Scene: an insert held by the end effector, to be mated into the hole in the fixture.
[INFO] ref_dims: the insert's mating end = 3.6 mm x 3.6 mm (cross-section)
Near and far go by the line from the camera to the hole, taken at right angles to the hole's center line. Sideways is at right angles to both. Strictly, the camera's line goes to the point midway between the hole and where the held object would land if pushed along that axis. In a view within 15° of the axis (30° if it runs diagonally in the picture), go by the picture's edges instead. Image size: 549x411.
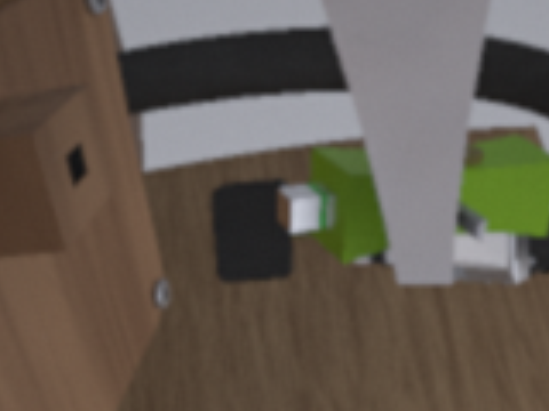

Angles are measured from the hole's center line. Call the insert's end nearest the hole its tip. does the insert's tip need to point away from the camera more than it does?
yes
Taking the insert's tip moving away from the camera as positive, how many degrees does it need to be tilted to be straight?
35°
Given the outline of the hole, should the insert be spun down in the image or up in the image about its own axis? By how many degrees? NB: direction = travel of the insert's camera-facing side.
Hard to tell from this view: probably between 17° up and 29° down. A closer look or another angle would help.
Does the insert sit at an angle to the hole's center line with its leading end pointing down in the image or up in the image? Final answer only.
down
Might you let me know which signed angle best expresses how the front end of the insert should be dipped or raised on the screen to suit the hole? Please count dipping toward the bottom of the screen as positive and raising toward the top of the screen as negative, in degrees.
-6°
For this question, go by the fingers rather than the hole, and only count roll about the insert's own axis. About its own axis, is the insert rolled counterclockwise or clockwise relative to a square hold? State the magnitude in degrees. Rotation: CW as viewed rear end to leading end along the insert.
Unclear from this view: probably between 26° clockwise and 20° counterclockwise. I'd look again from closer, or from another side.
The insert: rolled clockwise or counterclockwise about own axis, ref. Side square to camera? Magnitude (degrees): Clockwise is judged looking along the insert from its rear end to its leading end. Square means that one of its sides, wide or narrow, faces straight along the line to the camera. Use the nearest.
Hard to tell from this view: somewhere between 2° counterclockwise and 48° counterclockwise. I'd look again from closer, or from another side.
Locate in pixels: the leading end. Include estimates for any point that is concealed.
(284, 210)
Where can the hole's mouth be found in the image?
(77, 164)
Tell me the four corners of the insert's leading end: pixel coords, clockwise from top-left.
(278, 188), (292, 200), (290, 232), (277, 219)
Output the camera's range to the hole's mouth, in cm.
9.0 cm
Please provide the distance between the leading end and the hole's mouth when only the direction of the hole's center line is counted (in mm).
24 mm
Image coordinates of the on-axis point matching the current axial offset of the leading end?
(290, 149)
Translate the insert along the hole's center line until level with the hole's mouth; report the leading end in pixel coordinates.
(68, 221)
